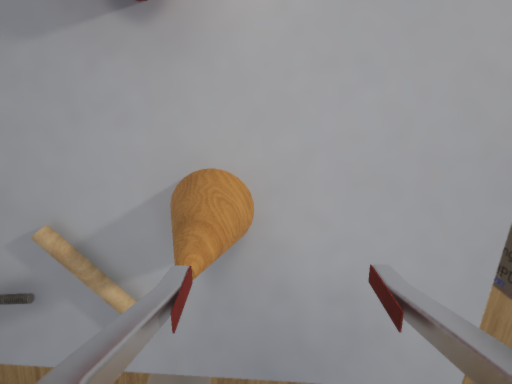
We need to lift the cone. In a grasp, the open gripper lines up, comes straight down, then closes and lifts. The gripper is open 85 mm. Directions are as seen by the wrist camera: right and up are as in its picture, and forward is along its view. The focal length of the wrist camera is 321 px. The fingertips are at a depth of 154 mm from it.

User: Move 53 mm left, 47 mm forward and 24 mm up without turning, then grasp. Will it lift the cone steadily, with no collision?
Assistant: No.

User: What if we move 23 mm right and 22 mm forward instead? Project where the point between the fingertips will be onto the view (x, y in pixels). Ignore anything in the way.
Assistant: (319, 263)

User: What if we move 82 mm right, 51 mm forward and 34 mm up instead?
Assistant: (401, 199)

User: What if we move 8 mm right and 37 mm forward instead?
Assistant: (288, 257)

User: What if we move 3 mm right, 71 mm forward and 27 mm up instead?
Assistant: (276, 209)
